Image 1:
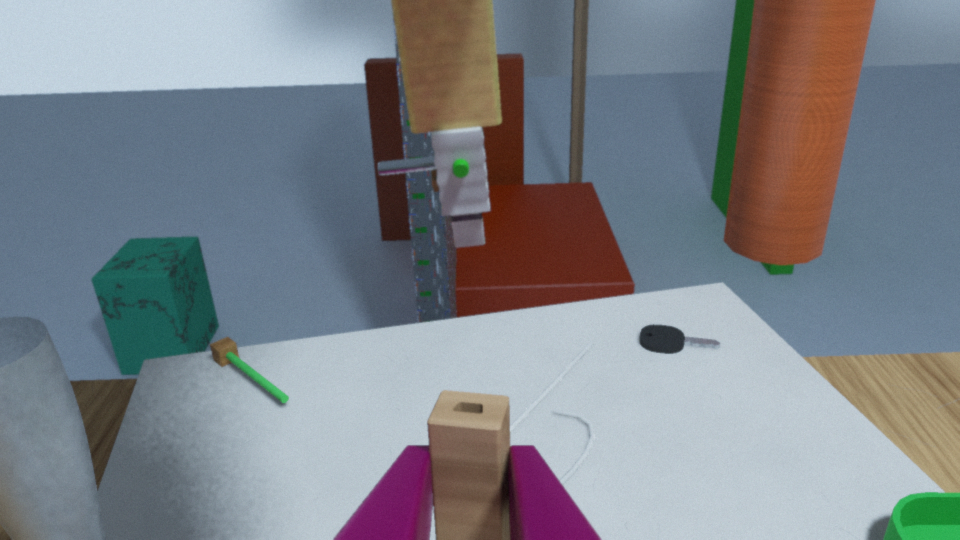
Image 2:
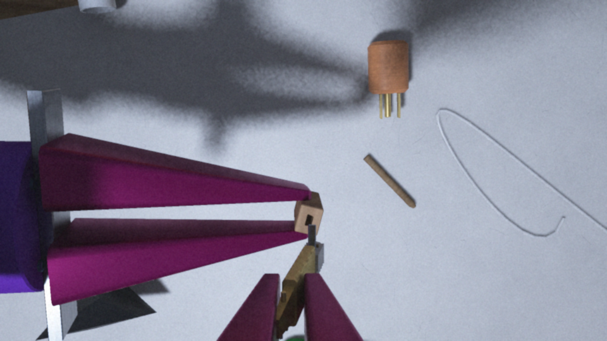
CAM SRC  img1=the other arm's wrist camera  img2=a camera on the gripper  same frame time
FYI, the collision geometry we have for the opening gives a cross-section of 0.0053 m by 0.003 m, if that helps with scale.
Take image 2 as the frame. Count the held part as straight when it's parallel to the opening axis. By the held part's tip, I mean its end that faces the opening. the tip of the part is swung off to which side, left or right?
right
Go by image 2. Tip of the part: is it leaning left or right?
Right.
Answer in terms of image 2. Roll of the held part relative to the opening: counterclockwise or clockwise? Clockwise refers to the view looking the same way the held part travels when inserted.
counterclockwise
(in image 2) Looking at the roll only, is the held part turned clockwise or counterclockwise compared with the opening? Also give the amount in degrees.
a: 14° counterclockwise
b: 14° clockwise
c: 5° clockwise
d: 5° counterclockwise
a
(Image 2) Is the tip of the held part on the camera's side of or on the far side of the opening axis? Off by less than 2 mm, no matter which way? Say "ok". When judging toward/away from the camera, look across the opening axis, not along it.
ok
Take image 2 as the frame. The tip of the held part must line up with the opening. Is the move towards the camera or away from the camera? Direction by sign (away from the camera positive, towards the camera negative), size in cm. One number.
-0.16
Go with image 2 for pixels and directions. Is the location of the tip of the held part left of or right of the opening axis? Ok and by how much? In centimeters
right, 0.16 cm
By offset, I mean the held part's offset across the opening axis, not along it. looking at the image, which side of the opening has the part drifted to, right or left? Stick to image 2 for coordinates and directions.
right
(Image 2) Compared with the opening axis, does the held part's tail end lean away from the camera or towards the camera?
towards
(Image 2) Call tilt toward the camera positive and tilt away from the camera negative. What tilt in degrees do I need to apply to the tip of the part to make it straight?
+6°
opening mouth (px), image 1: (469, 407)
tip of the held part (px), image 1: (469, 242)
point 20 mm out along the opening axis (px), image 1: (464, 302)
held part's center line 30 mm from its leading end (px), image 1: (448, 56)
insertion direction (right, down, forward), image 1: [0.03, 0.92, 0.39]
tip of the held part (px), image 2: (317, 247)
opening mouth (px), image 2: (309, 220)
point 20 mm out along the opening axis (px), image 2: (311, 235)
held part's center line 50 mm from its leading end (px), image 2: (290, 300)
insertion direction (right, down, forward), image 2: [-0.03, -0.19, 0.98]
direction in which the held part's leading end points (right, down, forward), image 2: [0.17, -0.12, 0.98]
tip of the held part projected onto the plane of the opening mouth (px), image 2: (313, 223)
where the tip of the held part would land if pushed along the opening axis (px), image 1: (476, 401)
